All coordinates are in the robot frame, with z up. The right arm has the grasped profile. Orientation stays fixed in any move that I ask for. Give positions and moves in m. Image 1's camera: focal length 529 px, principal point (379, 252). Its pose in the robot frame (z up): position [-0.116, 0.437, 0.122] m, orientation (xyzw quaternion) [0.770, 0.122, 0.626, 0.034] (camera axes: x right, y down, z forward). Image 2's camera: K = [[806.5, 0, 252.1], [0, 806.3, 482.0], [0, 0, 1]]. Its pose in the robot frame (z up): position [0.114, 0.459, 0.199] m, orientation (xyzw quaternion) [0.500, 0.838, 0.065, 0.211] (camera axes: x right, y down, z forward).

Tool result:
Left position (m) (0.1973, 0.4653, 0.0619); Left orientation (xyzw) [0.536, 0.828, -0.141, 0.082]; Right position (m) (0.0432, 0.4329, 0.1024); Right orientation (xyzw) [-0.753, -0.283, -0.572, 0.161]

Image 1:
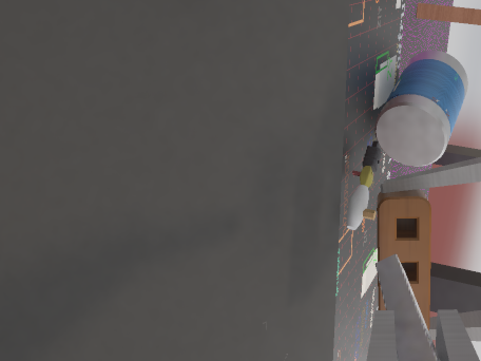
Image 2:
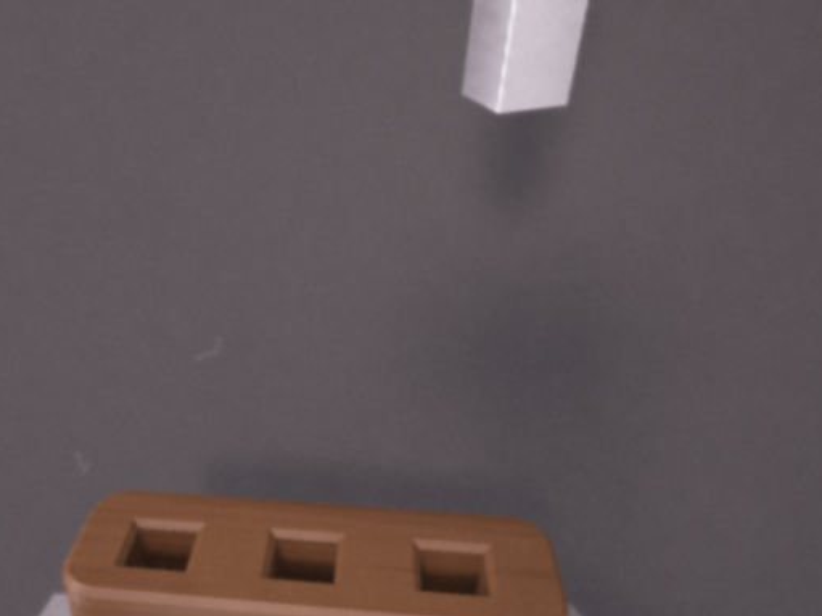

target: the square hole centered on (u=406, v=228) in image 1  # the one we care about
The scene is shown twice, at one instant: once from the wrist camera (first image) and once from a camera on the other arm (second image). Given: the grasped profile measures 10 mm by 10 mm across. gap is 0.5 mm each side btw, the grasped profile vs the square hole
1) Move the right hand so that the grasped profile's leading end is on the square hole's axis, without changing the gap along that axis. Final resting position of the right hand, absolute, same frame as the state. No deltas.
(0.0450, 0.4361, 0.1126)
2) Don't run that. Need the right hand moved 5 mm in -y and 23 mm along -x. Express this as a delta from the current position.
(-0.0230, -0.0050, 0.0000)
